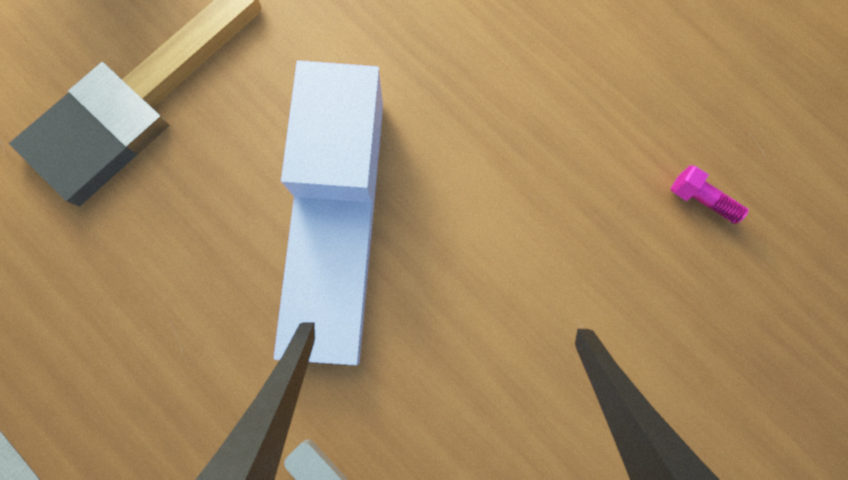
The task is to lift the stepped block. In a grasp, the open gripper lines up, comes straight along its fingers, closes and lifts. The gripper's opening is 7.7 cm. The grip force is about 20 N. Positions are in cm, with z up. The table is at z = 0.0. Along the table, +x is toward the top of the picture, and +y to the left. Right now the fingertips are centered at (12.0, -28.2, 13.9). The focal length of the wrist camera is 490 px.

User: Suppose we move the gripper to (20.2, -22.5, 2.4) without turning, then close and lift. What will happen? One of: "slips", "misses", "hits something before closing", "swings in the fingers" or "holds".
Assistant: holds

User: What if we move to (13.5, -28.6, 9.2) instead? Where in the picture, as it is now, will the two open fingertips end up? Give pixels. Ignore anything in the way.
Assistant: (350, 293) and (545, 298)

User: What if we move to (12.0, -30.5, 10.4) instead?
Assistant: (398, 331) and (607, 336)

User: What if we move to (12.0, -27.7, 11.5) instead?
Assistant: (316, 331) and (540, 336)

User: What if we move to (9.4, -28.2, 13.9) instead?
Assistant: (313, 423) and (583, 428)

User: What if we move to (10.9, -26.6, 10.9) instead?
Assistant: (286, 363) and (506, 368)

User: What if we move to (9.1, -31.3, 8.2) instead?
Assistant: (418, 406) and (610, 410)

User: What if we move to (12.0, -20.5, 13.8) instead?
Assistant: (53, 329) and (317, 335)

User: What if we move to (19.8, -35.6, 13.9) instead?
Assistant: (554, 90) and (785, 97)
